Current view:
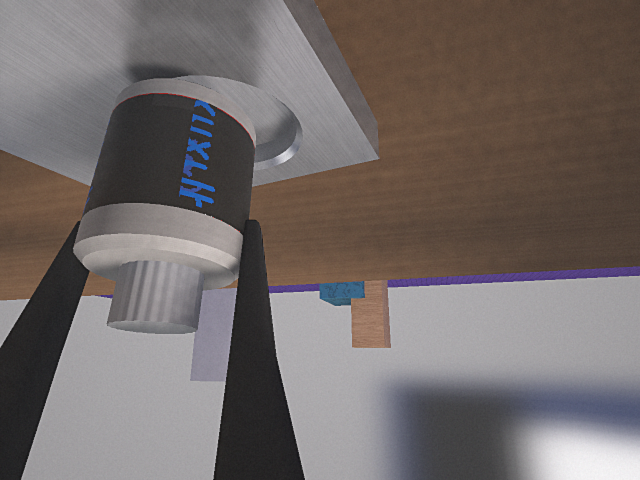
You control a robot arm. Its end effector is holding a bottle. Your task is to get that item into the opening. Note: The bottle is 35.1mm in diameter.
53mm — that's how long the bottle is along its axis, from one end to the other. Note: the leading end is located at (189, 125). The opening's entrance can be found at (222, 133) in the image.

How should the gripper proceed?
Tilt the bottle's tail end 2 degrees to the right and 5 degrees further from the camera, pivoting on its leading end. Shift the bottle 9 mm to the right and 11 mm further from the camera. Then push it straight in.

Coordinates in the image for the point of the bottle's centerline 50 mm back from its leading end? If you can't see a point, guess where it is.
(156, 312)

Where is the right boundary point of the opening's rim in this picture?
(293, 146)

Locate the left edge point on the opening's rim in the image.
(142, 118)

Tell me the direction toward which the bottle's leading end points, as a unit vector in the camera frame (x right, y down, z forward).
[0.00, -0.92, 0.38]

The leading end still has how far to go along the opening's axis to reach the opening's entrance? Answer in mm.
6 mm

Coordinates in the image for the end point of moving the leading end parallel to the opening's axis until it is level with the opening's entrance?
(192, 105)

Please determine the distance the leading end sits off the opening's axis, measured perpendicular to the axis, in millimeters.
14 mm
